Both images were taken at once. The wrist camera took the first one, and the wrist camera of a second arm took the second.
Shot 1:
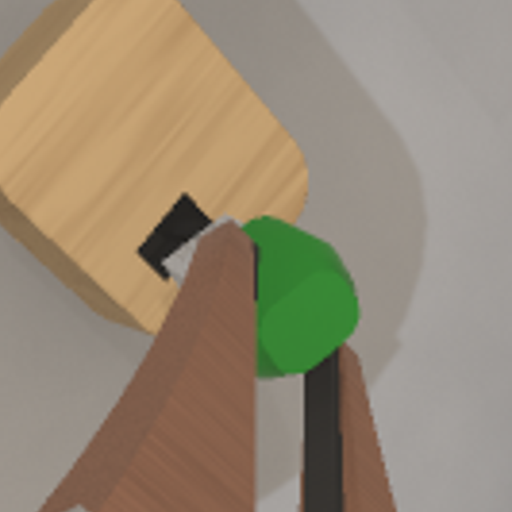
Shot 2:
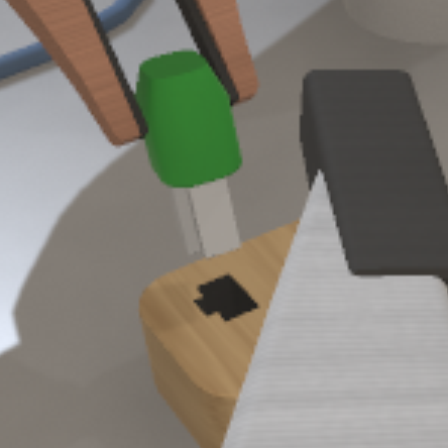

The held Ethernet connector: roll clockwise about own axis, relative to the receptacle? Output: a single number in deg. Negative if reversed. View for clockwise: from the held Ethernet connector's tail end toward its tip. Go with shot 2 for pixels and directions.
+9
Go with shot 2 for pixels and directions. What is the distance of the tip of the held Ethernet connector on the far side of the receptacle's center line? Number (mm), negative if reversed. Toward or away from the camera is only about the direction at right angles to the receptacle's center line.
+2.0
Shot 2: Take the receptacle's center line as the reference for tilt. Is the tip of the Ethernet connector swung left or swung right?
It's swung right.
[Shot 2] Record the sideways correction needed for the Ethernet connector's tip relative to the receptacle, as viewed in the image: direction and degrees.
Left, 4°
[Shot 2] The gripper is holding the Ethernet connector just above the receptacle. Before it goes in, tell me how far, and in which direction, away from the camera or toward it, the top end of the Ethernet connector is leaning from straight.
10 degrees, away from the camera
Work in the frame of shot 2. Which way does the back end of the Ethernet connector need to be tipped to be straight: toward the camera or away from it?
The back end needs to be tipped toward the camera.
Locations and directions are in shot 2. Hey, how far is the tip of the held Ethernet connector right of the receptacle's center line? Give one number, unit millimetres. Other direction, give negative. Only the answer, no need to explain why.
-0.8
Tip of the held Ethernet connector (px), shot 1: (204, 254)
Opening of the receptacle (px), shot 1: (175, 237)
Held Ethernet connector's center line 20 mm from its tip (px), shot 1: (262, 292)
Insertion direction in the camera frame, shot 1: [-0.54, -0.15, 0.83]
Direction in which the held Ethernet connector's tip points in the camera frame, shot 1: [-0.41, -0.29, 0.86]
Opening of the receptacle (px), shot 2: (227, 296)
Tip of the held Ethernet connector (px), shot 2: (214, 241)
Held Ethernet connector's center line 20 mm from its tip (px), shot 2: (190, 139)
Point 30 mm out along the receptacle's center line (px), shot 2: (206, 160)
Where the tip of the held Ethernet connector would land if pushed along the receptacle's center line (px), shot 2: (222, 290)
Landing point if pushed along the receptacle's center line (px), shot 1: (166, 247)
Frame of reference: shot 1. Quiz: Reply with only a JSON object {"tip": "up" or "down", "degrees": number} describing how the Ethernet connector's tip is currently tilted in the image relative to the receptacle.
{"tip": "up", "degrees": 9}
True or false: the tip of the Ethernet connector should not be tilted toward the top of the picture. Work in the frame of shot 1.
True
